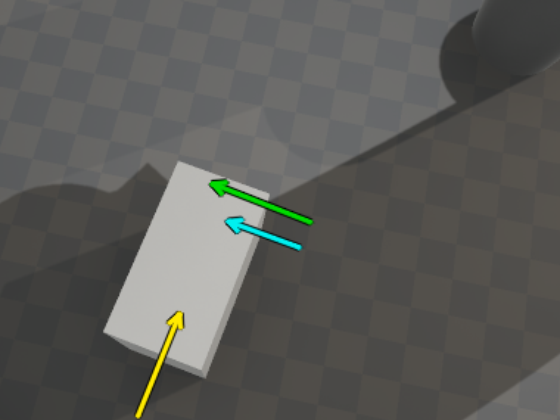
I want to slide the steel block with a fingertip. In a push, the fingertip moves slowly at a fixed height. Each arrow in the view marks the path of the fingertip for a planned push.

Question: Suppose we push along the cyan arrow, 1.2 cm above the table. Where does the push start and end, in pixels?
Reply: From (299, 247) to (228, 221)

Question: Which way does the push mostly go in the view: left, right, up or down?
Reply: left

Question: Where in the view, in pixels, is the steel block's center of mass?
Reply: (192, 279)

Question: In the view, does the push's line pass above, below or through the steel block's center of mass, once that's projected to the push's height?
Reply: Above it

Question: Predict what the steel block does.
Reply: It slides, and turns counterclockwise by about 35° (seen from above).
